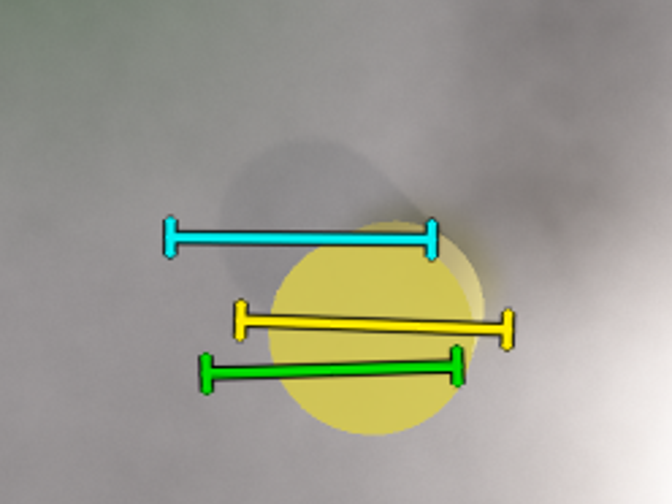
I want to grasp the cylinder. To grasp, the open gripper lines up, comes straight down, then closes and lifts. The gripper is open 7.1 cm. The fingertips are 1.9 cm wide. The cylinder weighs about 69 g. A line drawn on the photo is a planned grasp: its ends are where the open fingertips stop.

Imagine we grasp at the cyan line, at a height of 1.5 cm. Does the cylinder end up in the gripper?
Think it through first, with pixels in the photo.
Open fingertips: (170, 237) and (431, 239)
Way in: a finger hits the cylinder at (422, 247).
Answer: No.
